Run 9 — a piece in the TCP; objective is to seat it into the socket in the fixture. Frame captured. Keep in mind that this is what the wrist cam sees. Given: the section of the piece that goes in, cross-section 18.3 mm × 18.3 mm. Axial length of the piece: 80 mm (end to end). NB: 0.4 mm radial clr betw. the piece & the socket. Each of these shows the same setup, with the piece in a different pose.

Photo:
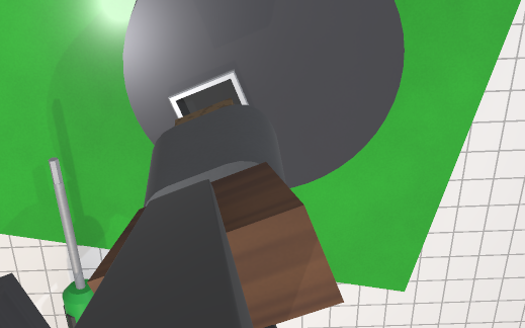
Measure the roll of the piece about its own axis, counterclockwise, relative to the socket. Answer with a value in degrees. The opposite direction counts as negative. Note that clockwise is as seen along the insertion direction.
0
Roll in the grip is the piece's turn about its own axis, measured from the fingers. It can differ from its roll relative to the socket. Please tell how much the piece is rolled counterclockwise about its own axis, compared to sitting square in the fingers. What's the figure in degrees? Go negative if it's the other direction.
0

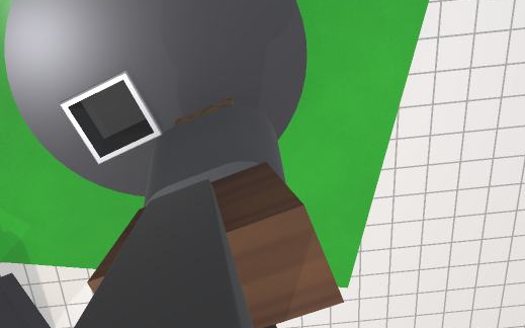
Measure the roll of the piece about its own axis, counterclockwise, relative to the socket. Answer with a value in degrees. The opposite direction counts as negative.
-3
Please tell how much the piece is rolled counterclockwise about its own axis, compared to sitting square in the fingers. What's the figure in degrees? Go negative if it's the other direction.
0

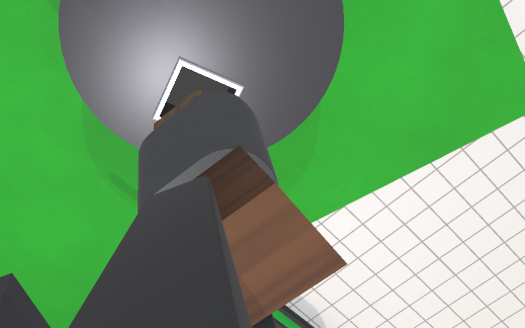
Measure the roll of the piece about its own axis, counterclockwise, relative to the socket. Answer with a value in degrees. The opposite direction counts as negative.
-27
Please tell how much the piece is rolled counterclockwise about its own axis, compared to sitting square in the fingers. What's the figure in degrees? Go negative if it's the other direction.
+16

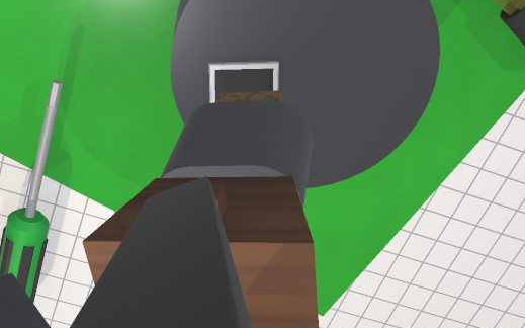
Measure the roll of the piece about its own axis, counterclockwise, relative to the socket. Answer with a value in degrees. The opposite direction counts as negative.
+6
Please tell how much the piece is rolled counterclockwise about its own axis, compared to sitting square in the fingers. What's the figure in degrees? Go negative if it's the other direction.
-16
